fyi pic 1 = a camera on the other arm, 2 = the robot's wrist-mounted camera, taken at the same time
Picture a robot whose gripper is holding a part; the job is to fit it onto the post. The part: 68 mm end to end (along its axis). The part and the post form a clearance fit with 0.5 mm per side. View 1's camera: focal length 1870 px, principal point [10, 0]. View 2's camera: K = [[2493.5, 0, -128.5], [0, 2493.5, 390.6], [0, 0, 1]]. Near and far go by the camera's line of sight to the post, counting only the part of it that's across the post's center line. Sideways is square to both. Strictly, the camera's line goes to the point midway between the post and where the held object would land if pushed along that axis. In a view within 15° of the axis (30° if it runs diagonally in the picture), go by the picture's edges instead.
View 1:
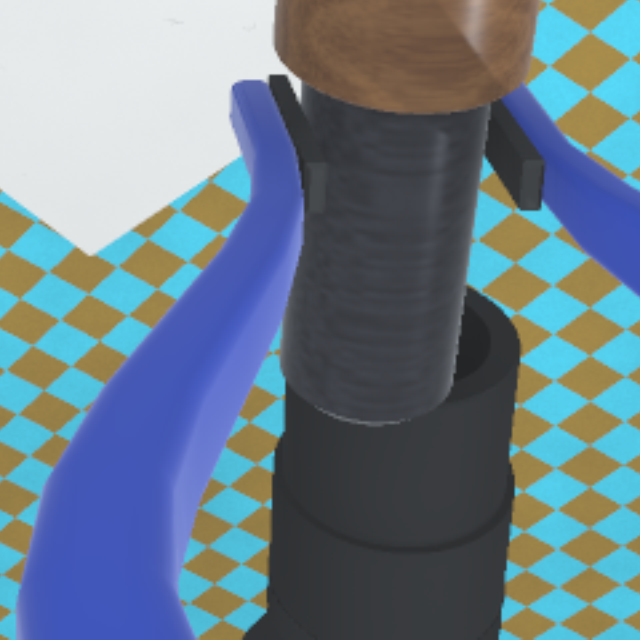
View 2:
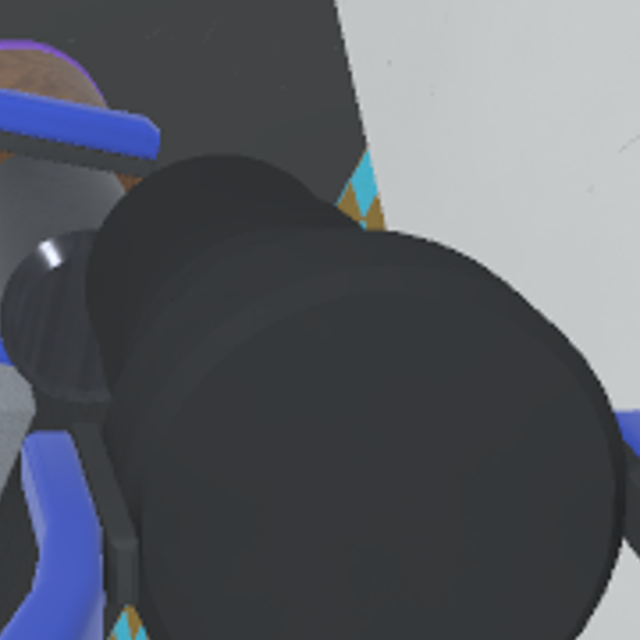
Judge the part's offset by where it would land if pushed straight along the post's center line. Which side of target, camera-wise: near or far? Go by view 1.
Far.
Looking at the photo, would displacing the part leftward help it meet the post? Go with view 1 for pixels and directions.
Yes
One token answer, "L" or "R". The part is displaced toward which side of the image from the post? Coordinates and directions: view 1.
R
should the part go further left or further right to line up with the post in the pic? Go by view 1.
further left
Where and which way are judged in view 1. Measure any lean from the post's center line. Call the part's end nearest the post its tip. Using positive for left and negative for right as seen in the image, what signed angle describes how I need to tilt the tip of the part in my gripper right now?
-2°
